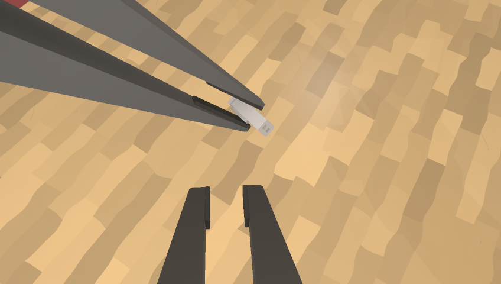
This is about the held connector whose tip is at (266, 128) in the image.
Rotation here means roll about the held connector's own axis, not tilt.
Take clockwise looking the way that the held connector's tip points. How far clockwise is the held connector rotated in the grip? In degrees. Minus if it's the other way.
-17

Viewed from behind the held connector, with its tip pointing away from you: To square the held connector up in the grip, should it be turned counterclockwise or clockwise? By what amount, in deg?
17° clockwise
